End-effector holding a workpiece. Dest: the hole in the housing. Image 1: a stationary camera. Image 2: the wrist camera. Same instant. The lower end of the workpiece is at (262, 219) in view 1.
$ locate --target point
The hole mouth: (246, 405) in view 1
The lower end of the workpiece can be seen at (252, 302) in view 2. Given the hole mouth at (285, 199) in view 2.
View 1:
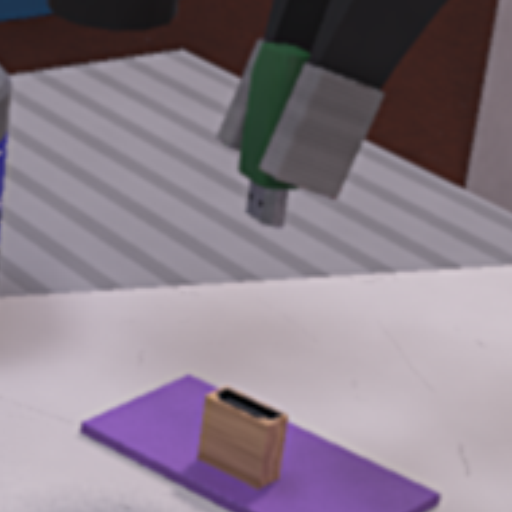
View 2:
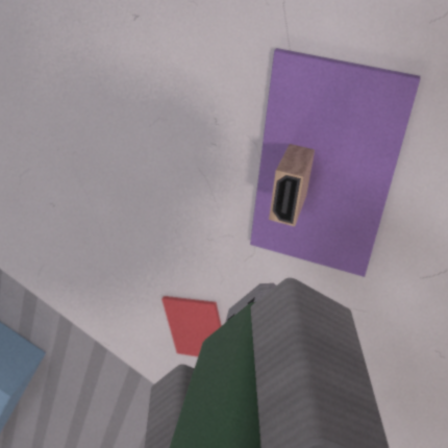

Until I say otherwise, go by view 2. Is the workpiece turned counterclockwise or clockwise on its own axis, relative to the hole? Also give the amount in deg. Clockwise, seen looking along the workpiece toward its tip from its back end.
Clockwise, 35°

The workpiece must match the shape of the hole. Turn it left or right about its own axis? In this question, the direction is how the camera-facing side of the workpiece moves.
Left

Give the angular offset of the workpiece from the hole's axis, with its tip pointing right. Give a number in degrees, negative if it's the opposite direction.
-7

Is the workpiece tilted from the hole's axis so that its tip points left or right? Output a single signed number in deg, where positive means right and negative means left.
-7

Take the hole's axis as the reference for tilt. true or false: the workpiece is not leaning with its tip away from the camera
false

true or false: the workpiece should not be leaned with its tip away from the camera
true

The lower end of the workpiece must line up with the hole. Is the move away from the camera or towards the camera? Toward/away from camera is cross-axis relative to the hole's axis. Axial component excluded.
Away
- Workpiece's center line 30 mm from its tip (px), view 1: (281, 89)
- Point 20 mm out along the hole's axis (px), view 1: (257, 328)
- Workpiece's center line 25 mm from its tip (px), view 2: (228, 412)
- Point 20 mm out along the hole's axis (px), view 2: (267, 241)
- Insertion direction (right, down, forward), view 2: [0.28, -0.43, 0.86]
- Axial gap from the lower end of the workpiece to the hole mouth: 45 mm
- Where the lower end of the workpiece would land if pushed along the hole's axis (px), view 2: (298, 188)
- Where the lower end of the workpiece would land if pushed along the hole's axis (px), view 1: (238, 393)

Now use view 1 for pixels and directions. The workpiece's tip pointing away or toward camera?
toward

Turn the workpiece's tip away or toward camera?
away
